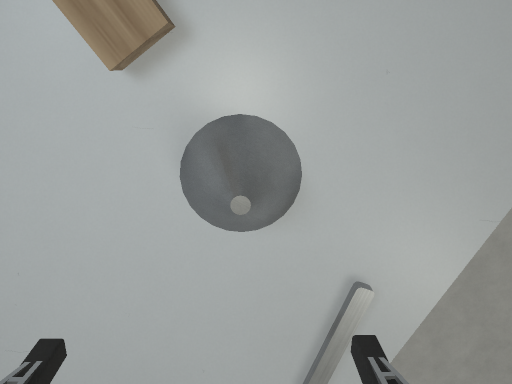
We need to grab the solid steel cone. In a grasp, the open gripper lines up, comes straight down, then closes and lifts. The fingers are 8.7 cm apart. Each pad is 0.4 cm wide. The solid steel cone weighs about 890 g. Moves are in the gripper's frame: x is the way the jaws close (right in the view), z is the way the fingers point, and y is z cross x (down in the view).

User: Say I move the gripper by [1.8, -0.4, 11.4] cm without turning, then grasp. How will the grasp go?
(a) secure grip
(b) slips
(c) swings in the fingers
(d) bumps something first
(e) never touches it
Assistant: b

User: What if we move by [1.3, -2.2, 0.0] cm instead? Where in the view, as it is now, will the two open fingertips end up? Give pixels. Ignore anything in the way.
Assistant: [102, 284] and [402, 282]

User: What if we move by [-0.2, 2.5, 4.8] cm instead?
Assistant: [116, 319] and [312, 317]

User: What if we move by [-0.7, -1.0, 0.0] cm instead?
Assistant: [36, 317] and [329, 315]

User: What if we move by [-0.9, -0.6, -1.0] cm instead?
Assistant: [13, 354] and [330, 350]
